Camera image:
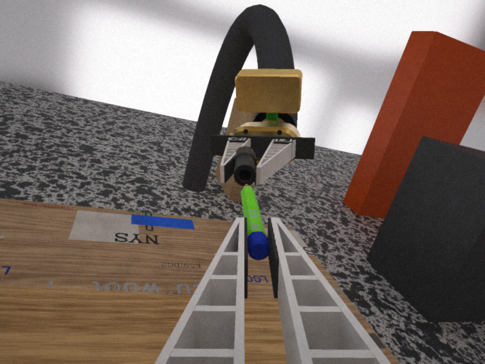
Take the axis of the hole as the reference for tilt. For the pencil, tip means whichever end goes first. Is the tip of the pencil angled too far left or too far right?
Too far left

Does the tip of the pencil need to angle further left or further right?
Further right

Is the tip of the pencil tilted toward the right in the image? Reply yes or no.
no

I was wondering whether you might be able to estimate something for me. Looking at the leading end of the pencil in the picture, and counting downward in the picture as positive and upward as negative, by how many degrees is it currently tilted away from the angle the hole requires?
+2°

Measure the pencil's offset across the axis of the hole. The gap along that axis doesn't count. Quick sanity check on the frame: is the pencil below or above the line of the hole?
Above

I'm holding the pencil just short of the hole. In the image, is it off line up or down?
up

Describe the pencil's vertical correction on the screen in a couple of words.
Move it down
